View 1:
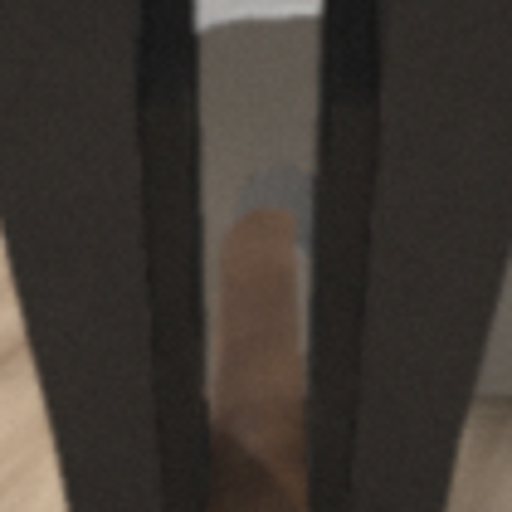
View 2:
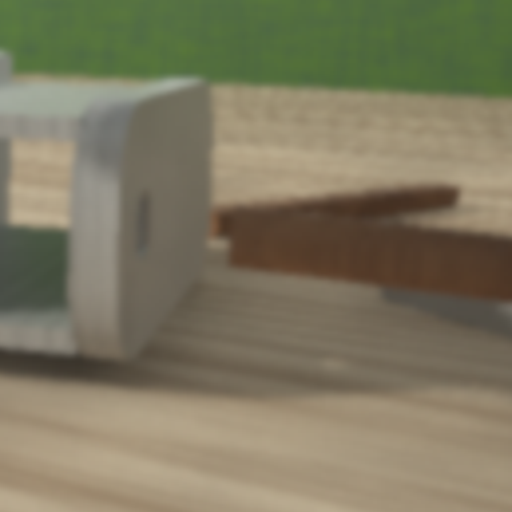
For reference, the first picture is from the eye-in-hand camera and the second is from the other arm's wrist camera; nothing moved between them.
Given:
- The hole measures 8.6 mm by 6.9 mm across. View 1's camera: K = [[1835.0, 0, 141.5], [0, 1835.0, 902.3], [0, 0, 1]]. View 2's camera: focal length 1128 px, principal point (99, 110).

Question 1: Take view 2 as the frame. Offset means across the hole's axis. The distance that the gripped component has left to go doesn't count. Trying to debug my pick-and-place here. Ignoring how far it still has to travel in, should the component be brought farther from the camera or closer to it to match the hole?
Farther
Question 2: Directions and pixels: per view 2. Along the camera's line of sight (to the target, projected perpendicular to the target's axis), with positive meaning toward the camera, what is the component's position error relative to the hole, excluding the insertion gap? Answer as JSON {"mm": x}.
{"mm": 1.3}
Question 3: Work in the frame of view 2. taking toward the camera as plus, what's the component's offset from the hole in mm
+1.3 mm
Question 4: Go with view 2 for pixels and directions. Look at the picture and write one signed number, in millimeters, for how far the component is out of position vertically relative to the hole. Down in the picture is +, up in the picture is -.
+0.8 mm
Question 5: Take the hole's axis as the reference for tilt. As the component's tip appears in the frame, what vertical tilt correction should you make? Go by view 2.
Tip tilted down
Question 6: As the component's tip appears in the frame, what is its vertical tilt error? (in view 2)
Tip tilted up
